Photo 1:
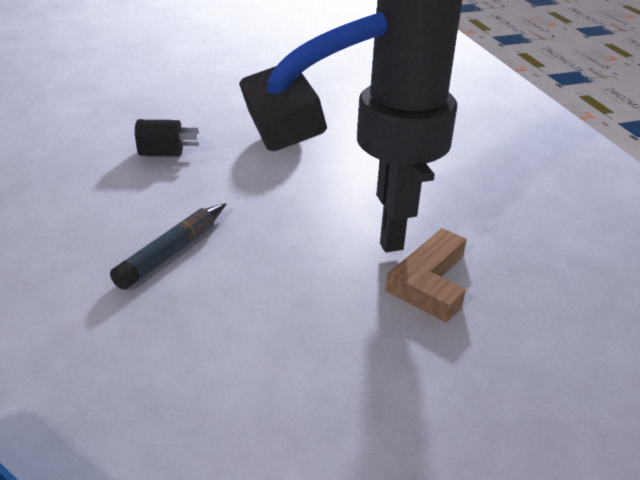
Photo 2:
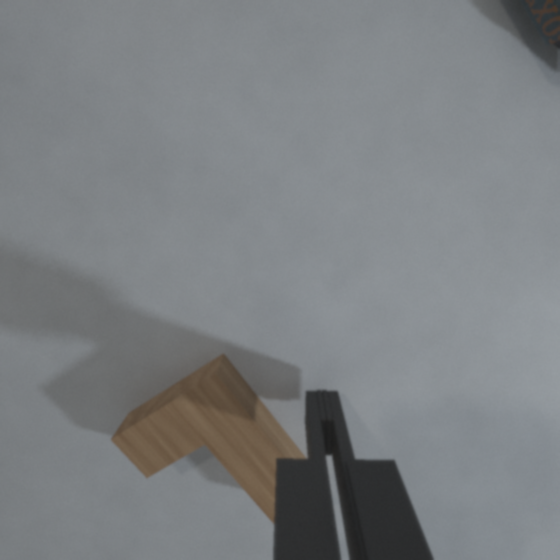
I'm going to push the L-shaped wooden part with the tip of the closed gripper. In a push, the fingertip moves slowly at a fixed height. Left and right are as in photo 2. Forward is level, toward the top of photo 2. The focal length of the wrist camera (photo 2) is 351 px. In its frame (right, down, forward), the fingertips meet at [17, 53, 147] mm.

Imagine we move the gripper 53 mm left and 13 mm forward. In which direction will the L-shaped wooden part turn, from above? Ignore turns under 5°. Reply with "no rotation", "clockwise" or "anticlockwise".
anticlockwise

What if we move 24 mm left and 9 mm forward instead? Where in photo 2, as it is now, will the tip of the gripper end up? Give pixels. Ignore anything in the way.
[263, 386]

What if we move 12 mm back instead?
[320, 430]
